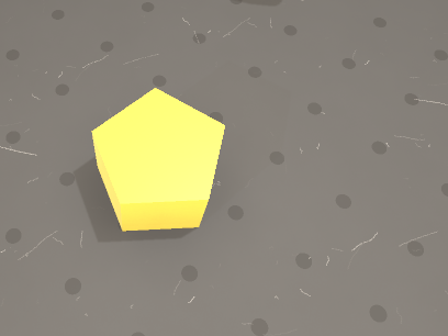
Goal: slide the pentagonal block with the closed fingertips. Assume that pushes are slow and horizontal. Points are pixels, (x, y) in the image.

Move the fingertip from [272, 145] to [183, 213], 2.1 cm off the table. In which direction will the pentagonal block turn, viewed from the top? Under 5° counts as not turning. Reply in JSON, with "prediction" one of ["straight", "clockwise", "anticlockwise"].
{"prediction": "clockwise"}
